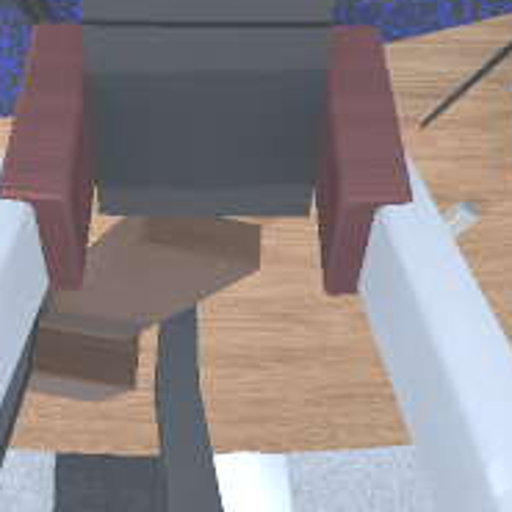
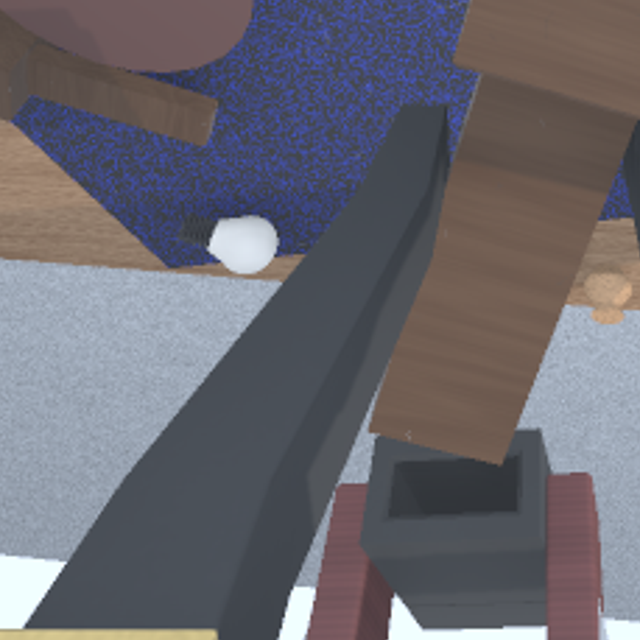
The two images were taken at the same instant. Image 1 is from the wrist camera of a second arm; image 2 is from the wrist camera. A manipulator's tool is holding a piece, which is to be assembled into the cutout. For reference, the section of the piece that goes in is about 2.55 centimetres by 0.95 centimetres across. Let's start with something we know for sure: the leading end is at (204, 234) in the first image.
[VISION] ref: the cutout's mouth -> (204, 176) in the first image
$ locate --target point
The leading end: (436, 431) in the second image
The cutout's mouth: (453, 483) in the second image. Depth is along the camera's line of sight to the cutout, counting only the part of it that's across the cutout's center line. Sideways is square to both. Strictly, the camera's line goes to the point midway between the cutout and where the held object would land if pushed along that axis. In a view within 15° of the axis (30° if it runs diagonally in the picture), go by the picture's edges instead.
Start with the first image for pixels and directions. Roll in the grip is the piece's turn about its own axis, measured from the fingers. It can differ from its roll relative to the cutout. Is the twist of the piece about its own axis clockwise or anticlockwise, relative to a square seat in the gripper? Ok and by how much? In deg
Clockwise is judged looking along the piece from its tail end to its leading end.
0°
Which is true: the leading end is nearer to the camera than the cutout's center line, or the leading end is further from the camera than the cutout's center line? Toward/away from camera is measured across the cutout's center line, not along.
further
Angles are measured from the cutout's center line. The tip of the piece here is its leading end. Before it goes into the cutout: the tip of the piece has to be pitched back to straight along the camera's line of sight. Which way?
Away from the lens
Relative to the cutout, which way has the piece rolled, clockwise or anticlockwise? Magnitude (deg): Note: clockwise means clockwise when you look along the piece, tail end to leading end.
clockwise, 3°
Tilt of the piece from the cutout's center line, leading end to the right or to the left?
right
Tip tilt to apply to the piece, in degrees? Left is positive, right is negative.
+24°
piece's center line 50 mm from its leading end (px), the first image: (117, 292)
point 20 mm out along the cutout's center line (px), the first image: (203, 247)
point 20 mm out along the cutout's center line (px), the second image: (434, 442)
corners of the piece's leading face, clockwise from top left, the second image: (380, 401), (495, 430), (493, 462), (373, 433)
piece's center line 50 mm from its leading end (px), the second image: (514, 213)
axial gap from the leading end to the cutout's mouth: 18.7 mm
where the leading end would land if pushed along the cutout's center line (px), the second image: (454, 471)
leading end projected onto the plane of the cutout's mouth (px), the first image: (205, 167)
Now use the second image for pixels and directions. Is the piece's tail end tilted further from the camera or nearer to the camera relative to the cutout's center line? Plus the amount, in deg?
further, 6°
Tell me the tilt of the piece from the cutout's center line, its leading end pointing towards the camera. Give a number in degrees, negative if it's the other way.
6
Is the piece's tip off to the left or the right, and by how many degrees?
The left, 31°
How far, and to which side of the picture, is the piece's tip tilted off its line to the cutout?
31° to the left
